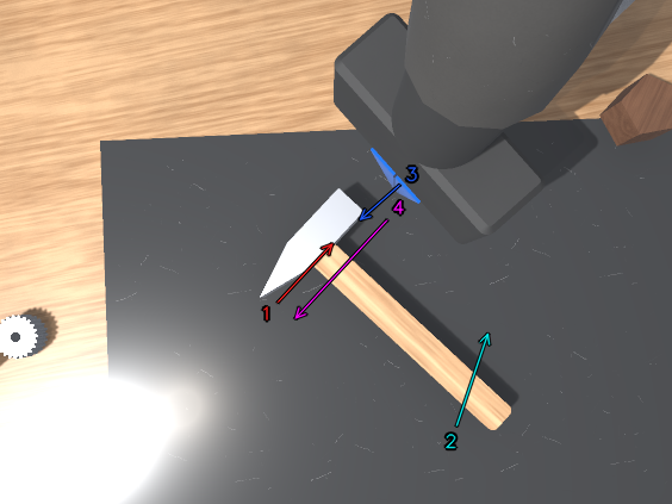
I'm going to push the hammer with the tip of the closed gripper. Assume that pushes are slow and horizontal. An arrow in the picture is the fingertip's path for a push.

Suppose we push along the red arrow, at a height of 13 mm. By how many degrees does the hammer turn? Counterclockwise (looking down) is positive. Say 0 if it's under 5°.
0
